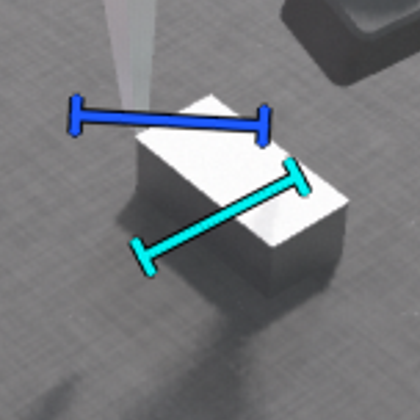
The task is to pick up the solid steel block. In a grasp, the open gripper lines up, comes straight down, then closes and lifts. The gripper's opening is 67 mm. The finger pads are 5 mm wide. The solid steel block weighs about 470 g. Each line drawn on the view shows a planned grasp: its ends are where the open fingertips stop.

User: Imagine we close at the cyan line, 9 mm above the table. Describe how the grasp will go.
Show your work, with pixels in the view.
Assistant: Open fingertips: (143, 257) and (297, 176)
Way in: clear.
The fingers overlap it by 16 mm from their tips.
Width at the pads: 33 mm
Once gripped, the pads press on it head-on.
Weight: about 470 g
Center of mass: (238, 195), 2 mm horizontally from the middle of where it's gripped
The pads can hold that.
Answer: It's held firmly, and lifts cleanly.
